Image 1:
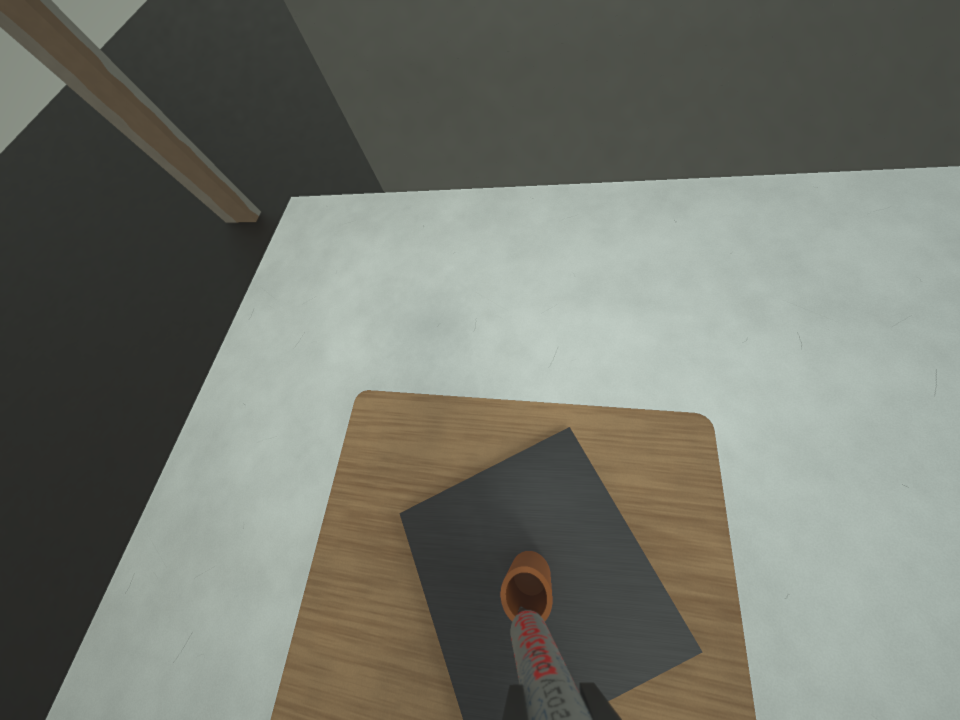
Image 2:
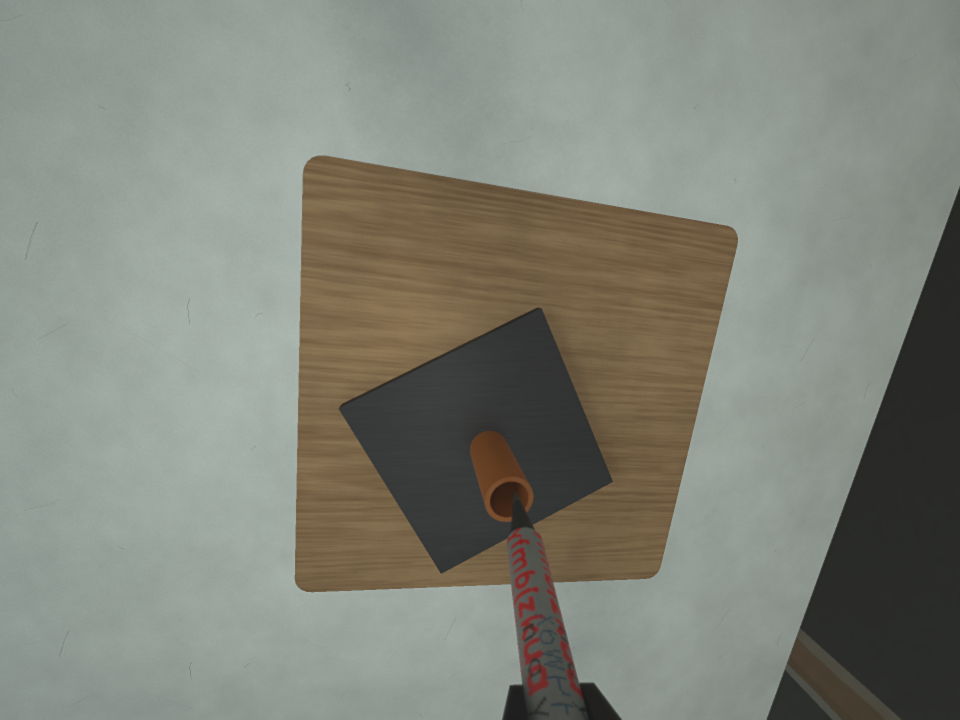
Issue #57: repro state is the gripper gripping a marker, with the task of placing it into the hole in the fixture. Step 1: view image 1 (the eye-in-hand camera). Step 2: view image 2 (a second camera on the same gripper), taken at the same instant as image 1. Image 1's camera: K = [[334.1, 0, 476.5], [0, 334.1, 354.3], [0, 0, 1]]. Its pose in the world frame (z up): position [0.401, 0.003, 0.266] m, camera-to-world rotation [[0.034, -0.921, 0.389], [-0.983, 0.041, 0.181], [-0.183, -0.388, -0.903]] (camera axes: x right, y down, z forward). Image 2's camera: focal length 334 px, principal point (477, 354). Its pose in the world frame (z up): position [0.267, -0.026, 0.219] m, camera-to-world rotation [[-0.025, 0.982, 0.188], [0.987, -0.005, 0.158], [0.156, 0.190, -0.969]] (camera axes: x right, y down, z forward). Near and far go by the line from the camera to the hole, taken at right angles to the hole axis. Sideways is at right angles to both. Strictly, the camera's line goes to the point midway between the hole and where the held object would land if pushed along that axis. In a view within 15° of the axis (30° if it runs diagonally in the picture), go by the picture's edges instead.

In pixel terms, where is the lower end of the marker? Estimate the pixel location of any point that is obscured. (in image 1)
(521, 608)

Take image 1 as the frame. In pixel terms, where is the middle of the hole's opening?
(526, 596)

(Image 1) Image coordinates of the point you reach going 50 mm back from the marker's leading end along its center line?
(537, 657)

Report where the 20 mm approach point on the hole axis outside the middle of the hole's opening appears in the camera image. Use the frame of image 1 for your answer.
(523, 609)

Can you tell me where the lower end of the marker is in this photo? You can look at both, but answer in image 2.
(515, 493)

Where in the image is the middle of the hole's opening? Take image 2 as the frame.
(509, 499)

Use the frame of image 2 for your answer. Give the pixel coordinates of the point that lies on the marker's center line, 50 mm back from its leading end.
(533, 593)

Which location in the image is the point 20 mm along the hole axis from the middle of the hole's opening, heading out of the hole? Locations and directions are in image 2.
(521, 530)

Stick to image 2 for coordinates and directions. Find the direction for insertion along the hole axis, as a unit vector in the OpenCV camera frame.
[-0.16, -0.19, 0.97]

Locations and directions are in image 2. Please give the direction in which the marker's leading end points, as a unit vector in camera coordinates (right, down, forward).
[0.00, -0.20, 0.98]

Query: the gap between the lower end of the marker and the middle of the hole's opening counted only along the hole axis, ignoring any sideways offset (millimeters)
2.0 mm

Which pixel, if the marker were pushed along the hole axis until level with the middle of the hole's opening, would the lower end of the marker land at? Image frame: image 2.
(514, 491)

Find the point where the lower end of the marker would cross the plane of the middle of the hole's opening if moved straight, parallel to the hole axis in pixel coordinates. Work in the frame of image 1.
(521, 607)

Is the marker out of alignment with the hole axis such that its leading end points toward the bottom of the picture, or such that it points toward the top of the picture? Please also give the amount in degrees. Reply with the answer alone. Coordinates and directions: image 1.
0°

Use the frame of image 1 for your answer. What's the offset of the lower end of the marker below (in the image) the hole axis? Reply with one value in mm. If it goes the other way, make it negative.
4.0

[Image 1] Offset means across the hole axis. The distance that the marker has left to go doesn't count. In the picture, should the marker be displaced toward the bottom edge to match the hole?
No

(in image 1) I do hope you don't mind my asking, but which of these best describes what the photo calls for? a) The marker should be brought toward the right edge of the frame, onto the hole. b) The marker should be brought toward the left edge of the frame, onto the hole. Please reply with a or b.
a

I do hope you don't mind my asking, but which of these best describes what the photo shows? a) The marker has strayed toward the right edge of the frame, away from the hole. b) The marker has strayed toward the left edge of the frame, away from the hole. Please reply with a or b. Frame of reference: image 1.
b

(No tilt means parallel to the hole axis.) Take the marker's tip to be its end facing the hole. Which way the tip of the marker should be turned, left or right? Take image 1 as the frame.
It should be turned to the right.
